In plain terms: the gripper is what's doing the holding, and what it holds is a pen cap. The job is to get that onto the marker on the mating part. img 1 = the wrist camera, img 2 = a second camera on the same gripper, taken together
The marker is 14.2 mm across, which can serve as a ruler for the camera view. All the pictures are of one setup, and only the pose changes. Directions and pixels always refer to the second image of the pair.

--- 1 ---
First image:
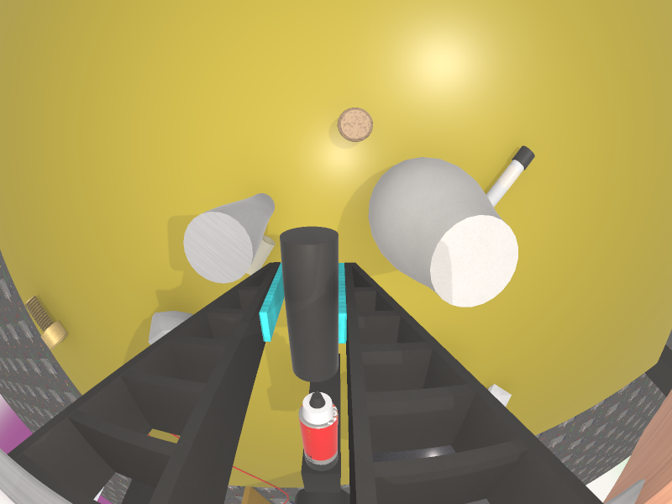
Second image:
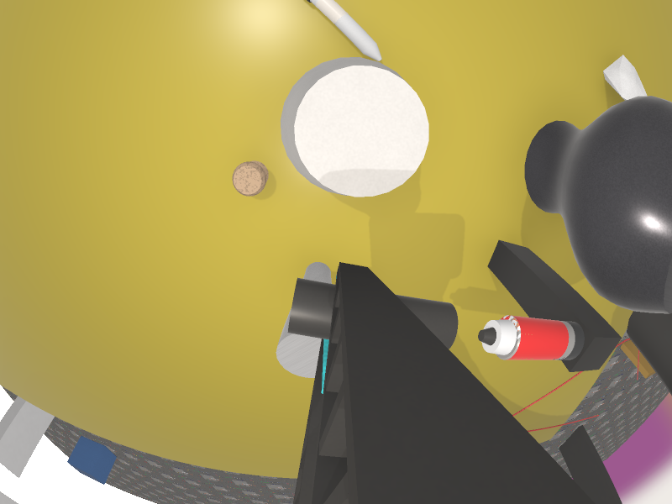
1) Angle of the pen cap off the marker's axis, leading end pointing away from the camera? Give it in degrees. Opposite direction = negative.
0

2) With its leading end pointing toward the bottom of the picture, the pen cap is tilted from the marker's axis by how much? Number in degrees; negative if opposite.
0

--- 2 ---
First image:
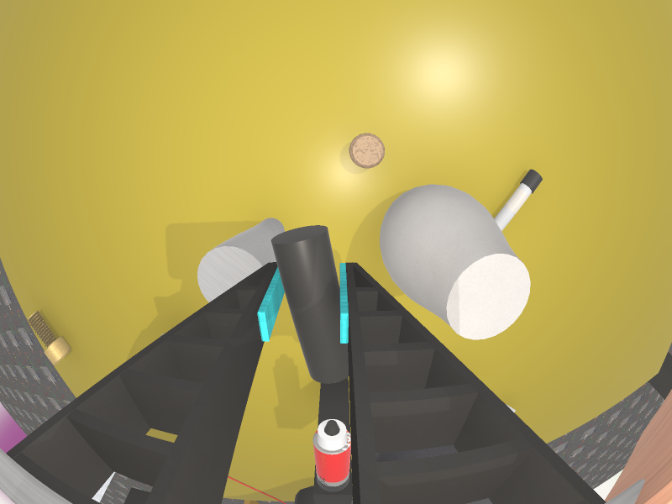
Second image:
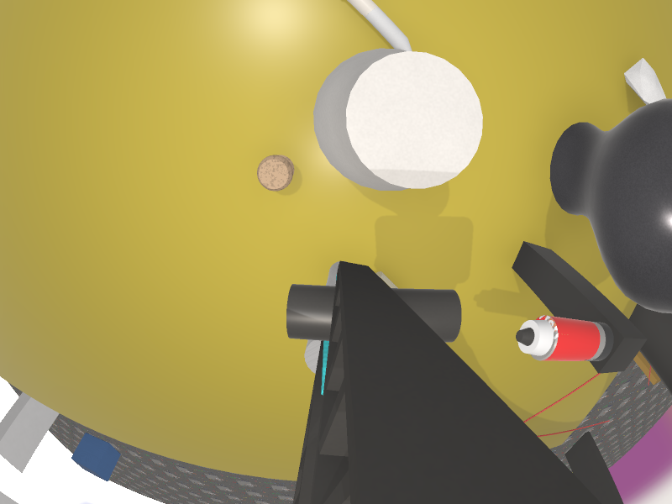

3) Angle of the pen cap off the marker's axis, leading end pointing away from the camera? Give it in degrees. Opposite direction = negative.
-7

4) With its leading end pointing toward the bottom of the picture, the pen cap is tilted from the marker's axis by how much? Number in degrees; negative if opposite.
-8

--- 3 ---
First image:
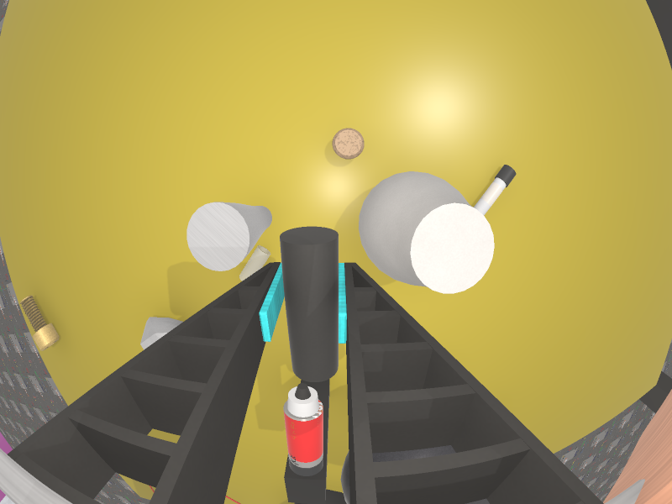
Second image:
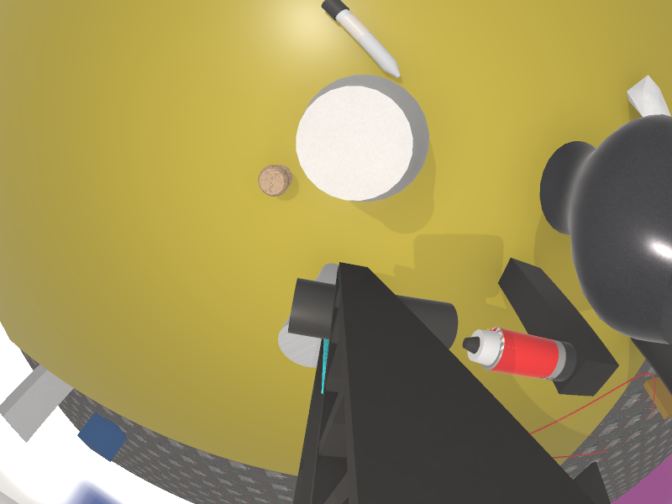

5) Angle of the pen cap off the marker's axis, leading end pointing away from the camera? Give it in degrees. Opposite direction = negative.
6

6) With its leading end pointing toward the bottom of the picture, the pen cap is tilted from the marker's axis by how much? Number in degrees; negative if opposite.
-6

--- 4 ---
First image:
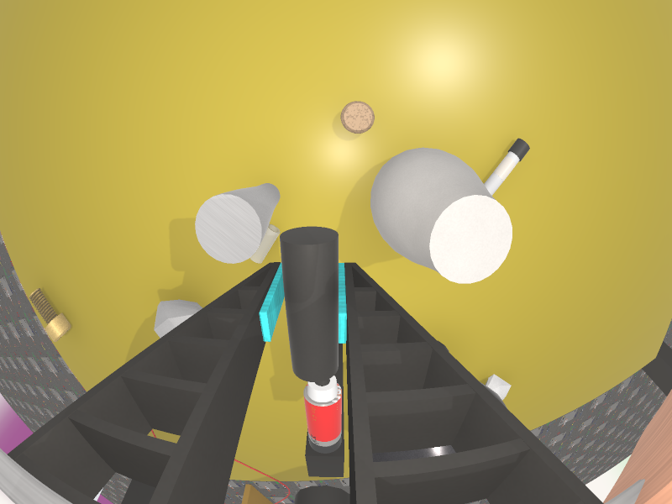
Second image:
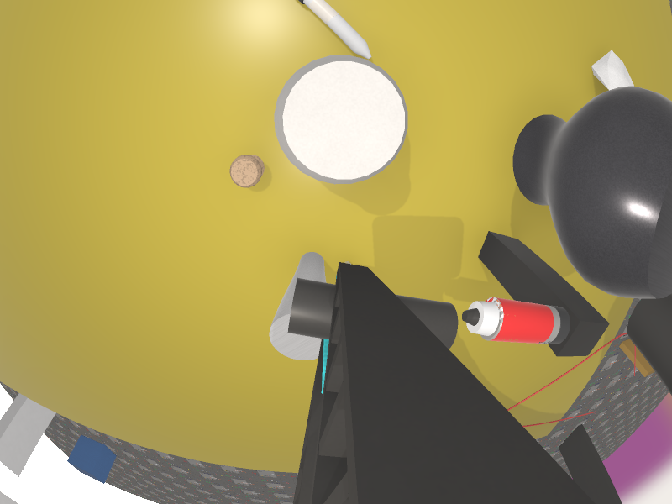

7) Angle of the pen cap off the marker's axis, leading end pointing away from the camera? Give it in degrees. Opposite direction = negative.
0

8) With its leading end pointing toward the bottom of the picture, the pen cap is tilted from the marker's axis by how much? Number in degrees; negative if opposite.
0
